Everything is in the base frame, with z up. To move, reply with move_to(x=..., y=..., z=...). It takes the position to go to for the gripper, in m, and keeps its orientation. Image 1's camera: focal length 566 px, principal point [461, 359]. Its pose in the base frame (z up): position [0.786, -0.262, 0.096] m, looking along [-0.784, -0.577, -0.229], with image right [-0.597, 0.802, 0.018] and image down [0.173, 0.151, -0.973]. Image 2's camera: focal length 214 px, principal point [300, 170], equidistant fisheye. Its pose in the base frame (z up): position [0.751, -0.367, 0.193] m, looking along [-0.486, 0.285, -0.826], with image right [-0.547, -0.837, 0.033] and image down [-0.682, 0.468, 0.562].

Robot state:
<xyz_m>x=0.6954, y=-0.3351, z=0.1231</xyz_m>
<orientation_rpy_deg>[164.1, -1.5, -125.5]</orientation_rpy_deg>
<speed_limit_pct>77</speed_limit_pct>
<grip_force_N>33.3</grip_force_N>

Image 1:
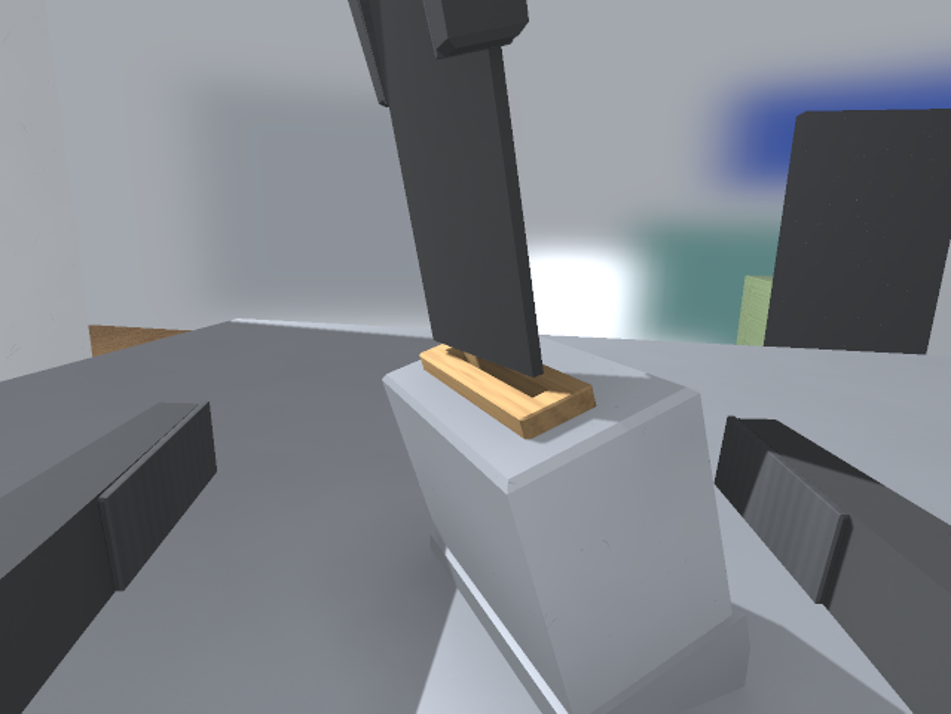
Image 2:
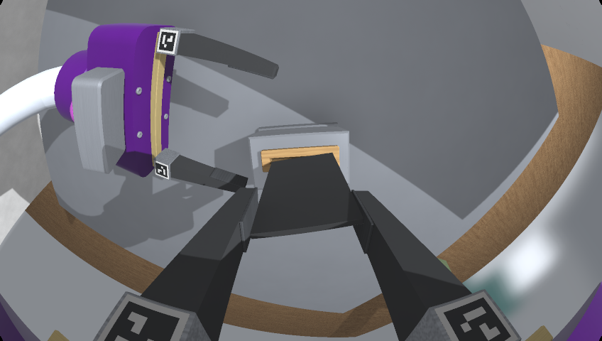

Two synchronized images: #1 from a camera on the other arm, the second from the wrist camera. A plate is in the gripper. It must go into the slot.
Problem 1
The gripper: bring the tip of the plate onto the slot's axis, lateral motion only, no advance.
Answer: move_to(x=0.6952, y=-0.3336, z=0.1234)
